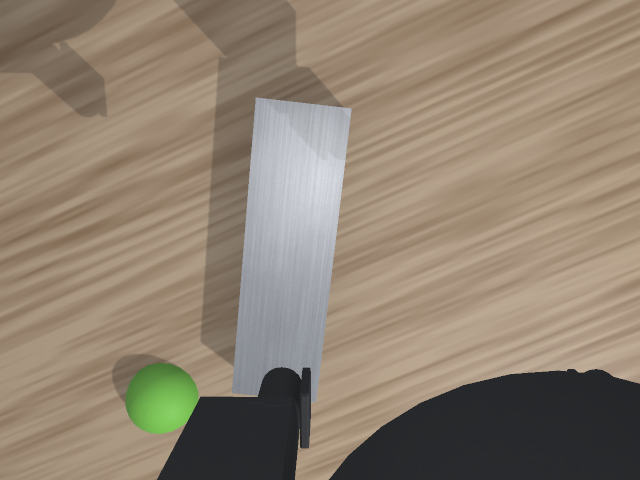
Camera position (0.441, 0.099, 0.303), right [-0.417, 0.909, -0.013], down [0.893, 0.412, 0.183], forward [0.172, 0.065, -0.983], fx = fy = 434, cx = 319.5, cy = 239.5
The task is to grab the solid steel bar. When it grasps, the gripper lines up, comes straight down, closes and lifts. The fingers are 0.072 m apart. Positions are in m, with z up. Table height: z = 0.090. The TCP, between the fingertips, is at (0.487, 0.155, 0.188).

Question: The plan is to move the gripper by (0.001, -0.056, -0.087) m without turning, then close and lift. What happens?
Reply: It's held firmly, and lifts cleanly.

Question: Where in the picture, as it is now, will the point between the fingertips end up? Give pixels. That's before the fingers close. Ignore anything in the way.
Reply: (284, 251)

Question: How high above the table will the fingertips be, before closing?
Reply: 0.011 m

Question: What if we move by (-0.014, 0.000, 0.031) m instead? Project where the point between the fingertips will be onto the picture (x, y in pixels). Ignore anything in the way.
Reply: (506, 414)

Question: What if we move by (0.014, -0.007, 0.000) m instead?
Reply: (394, 423)
